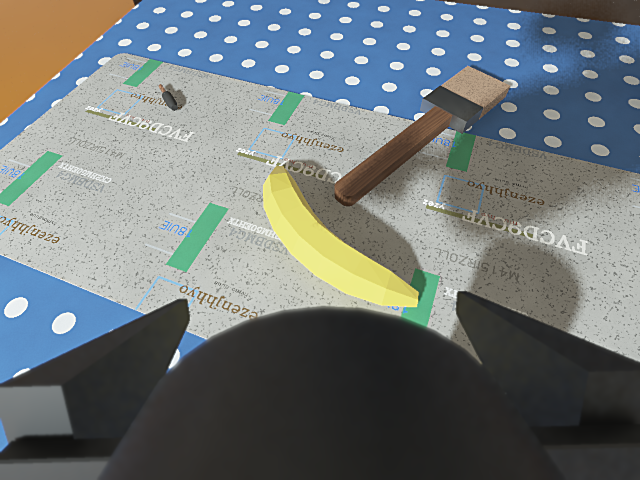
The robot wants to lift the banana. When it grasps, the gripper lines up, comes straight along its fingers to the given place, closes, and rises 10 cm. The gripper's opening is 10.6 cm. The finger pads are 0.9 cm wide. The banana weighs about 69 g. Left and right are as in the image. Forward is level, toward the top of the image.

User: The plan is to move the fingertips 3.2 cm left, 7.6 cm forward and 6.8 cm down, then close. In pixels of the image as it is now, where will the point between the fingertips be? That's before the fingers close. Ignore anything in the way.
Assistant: (274, 242)

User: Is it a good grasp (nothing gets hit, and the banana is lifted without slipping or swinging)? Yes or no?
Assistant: No

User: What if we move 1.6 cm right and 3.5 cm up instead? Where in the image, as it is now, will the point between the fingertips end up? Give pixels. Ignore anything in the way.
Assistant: (370, 259)

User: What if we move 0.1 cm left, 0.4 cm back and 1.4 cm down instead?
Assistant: (319, 328)
